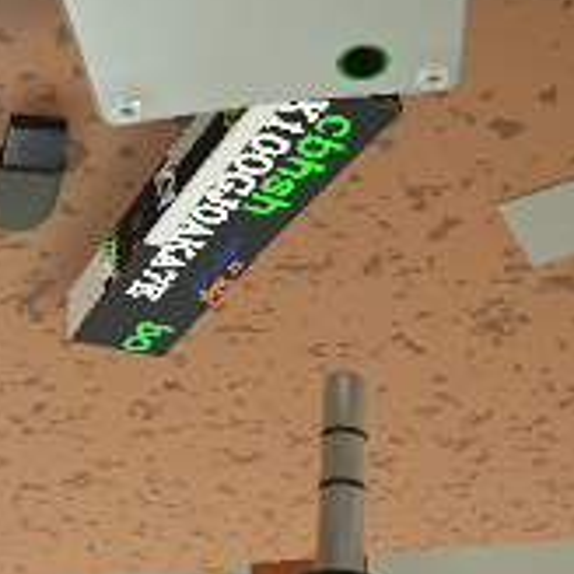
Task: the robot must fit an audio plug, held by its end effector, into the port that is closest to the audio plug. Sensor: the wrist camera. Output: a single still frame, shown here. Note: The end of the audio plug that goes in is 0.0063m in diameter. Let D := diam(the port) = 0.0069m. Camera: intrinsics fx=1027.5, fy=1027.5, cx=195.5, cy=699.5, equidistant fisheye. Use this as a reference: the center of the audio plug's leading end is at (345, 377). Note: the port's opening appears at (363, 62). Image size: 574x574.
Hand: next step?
Swing the audio plug's back end 8 degrees right, pivoting on its tip. Move the audio plug 11 mm right and 6 mm toward the camera. Then slide it straight in.
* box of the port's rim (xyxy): [341, 47, 384, 77]
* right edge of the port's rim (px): (384, 59)
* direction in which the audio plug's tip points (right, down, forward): [0.07, -0.99, 0.15]
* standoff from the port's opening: 55 mm
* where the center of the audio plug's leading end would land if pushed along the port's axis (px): (301, 97)
